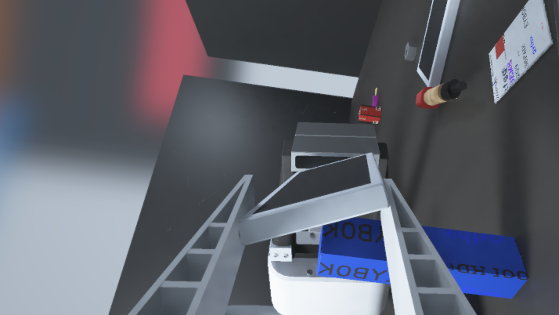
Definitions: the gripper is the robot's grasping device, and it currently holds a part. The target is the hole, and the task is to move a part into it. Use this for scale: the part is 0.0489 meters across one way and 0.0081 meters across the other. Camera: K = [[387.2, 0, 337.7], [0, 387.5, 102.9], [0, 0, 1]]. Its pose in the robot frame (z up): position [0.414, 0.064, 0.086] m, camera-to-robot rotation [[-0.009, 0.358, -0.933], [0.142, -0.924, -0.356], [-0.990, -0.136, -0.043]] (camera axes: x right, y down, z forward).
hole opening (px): (335,163)
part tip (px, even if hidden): (335,168)
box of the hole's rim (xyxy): [295, 155, 375, 170]
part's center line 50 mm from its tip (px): (328,182)
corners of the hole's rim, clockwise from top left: (295,155), (375,157), (374,170), (295,168)
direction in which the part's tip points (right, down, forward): [0.06, 0.04, 1.00]
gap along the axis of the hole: 0.67 cm
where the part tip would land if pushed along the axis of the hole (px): (335,163)
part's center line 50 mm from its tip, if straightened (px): (334,221)
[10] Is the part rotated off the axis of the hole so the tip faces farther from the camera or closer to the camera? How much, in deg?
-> farther, 23.5°
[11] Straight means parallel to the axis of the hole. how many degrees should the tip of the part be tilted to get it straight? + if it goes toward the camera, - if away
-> +23.5°
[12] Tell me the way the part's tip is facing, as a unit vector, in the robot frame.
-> [-0.92, -0.39, -0.10]
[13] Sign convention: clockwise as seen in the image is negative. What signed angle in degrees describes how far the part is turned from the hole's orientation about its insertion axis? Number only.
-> 17.8
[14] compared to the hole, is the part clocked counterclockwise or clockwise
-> counterclockwise
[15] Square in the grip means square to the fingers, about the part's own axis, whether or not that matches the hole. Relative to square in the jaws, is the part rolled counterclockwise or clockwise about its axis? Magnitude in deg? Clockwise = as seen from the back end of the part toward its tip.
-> counterclockwise, 17.0°
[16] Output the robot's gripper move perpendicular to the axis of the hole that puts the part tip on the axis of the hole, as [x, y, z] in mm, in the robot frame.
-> [0.0, 0.1, 0.0]
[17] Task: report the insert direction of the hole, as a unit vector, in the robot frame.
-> [-1.00, 0.00, 0.01]
